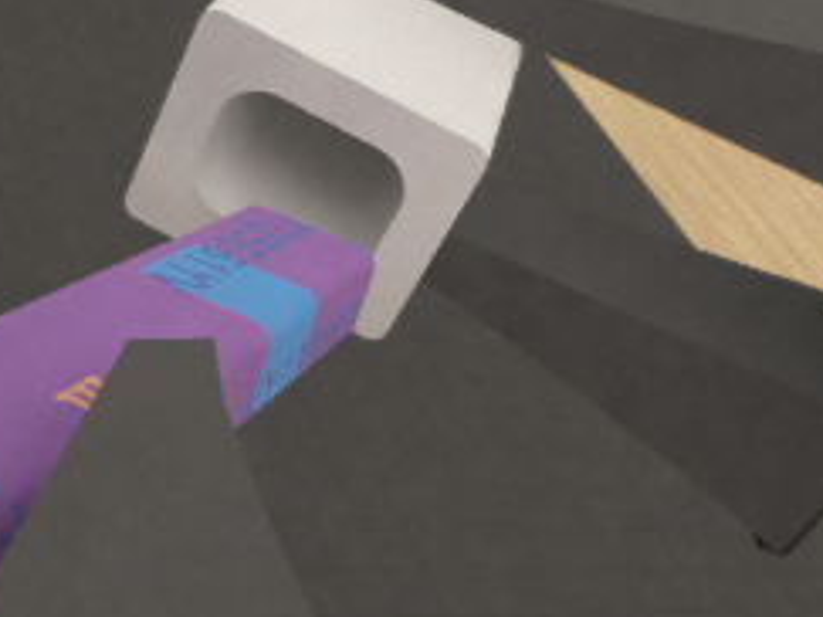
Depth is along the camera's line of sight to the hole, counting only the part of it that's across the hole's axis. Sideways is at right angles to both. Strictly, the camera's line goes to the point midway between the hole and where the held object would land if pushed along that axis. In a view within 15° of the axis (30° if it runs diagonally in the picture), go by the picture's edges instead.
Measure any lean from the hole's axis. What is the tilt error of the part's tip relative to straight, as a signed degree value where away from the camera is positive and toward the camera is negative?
+14°

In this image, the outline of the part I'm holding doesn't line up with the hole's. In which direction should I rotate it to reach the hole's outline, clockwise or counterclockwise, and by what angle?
Clockwise, 10°.

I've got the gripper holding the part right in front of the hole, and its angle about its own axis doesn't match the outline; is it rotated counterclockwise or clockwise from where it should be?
It's rotated 10° counterclockwise from where it should be.

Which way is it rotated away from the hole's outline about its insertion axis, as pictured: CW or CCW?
CCW

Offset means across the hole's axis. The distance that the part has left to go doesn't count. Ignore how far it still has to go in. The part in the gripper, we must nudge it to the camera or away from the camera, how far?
To the camera, 3 mm.

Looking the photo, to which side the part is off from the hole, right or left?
Right

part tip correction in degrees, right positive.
-12

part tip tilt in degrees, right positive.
12
